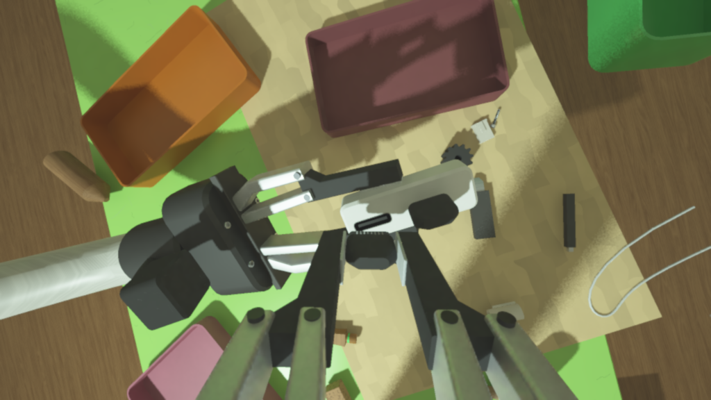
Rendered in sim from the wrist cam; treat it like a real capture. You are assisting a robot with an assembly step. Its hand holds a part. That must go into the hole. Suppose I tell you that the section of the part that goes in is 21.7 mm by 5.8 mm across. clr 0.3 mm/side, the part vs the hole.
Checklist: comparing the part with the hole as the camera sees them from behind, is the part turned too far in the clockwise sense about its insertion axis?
Yes
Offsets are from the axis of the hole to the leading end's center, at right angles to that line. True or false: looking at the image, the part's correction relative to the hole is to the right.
True
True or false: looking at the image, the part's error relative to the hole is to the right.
False
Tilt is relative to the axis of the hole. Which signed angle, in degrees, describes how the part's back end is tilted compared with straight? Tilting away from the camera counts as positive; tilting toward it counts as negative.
-4°
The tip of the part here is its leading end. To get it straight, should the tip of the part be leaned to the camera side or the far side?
Lean it 4° to the camera side.
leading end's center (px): [369, 235]
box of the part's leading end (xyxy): [348, 230, 389, 241]
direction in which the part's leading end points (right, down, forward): [0.01, -0.32, 0.95]
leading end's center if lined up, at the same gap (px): [373, 235]
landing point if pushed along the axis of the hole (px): [368, 222]
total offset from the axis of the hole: 2.3 mm
